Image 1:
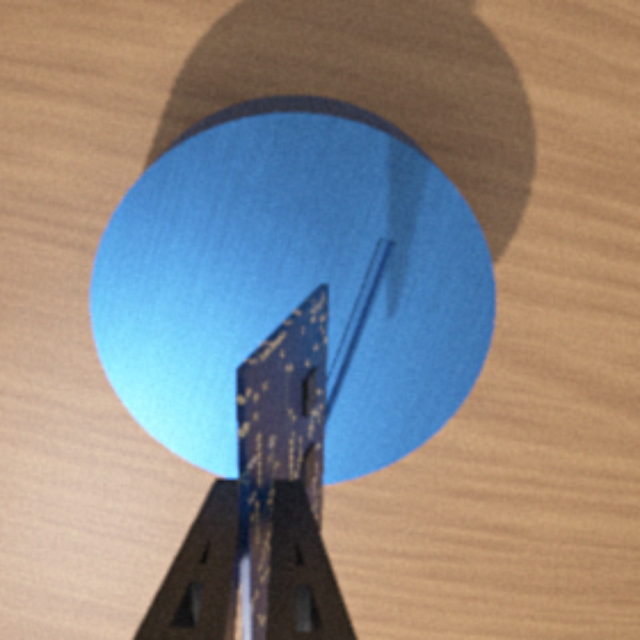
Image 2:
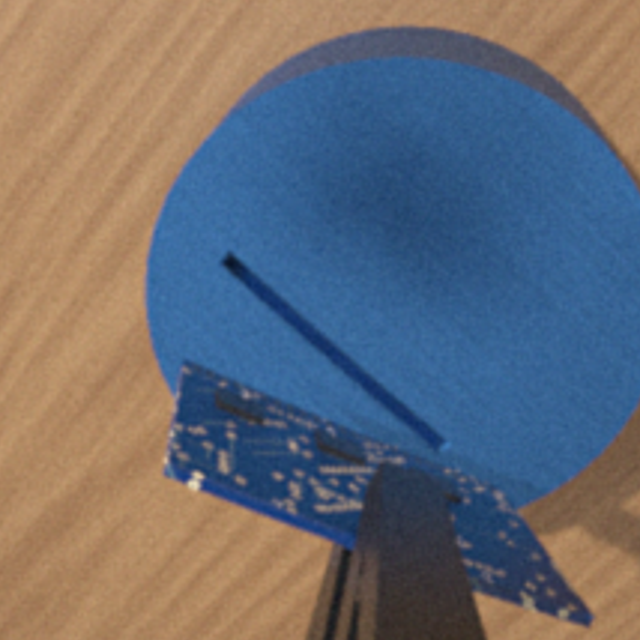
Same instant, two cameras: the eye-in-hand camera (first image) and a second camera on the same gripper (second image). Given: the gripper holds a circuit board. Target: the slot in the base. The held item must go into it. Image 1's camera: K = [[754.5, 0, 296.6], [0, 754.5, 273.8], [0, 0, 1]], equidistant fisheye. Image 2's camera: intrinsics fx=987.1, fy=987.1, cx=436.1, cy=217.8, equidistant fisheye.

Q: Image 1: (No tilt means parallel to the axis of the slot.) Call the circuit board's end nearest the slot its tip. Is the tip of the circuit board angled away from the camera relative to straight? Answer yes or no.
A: yes

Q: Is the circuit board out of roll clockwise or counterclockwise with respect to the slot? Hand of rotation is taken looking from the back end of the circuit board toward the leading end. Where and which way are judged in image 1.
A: Counterclockwise

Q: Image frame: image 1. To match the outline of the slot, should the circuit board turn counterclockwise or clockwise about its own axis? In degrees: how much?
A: 18° clockwise

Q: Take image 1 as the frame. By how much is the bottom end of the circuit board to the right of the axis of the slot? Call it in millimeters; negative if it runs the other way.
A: -6.4

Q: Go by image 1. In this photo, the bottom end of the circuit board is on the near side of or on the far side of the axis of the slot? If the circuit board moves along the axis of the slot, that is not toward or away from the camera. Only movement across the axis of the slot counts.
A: Near side

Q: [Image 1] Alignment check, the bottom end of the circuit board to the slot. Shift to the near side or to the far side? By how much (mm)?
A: 2.4 mm to the far side
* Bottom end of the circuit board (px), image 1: (321, 416)
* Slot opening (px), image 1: (347, 348)
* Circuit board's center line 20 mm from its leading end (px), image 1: (288, 468)
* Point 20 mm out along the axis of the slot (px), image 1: (353, 392)
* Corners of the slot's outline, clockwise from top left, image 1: (381, 240), (393, 244), (316, 443), (305, 440)
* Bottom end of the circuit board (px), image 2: (346, 432)
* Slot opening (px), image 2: (336, 359)
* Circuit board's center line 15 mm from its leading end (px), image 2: (360, 470)
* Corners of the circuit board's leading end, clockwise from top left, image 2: (188, 359), (498, 486), (493, 495), (183, 369)
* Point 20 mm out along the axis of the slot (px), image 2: (324, 419)
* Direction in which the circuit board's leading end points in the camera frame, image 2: [-0.21, -0.12, 0.97]
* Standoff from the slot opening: 31.6 mm
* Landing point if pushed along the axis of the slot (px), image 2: (362, 333)
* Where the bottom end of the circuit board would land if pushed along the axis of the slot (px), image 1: (317, 341)

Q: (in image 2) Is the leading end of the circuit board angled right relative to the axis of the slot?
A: No

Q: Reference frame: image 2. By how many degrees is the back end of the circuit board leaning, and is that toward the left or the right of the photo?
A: 9°, toward the right.

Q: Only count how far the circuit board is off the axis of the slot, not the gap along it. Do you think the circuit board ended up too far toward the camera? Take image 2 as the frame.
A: Yes

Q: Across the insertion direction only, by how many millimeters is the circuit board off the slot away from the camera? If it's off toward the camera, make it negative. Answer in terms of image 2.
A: -5.9 mm
